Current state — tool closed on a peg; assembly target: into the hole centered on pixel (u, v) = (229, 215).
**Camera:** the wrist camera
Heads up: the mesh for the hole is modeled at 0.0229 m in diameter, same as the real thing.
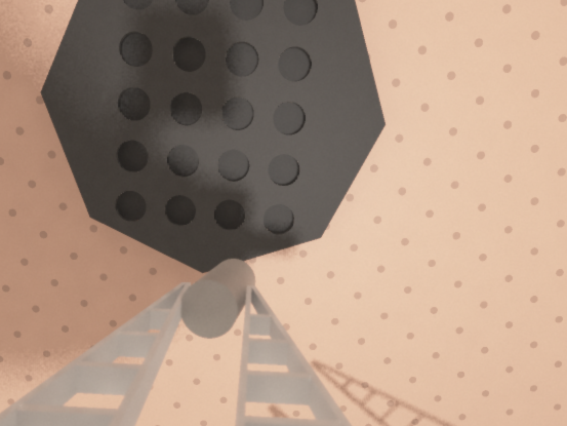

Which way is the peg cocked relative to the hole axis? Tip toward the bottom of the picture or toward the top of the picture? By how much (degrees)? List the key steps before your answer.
Tip at (233, 280)
50 mm back along its center line: (208, 308)
If it were straight, that would be at (225, 328)
The difference has a component of 18.0 px toward the top of the picture
At about 2.45 px/mm, that's 18.0 / 2.45 = 7.3 mm
Its back end leans asin(7.3 / 50) = 8° that way, so its tip points toward the bottom of the picture
Answer: 8° down
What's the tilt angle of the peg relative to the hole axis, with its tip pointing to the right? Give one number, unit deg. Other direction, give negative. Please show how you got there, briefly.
Tip at (233, 280)
50 mm back along its center line: (208, 308)
If it were straight, that would be at (225, 328)
The difference has a component of 16.5 px to the left
At about 2.63 px/mm, that's 16.5 / 2.63 = 6.3 mm
Its back end leans asin(6.3 / 50) = 7° that way, so its tip points to the right
Answer: 7
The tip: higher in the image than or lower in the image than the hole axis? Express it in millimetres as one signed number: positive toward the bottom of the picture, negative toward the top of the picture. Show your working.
Tip at (233, 280), hole at (229, 215)
Gap along the axis ≈ 91.7 mm
Pushed straight in, it lands at (241, 235)
Its miss has a component of 20.8 px toward the bottom of the picture
Scale that way ≈ 1.32 px/mm
Offset = 20.8 / 1.32 = 15.8 mm
Answer: 15.8
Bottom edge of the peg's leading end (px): (233, 302)
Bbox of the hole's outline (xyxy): [214, 199, 245, 230]
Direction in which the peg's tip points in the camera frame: [0.13, -0.03, 0.99]
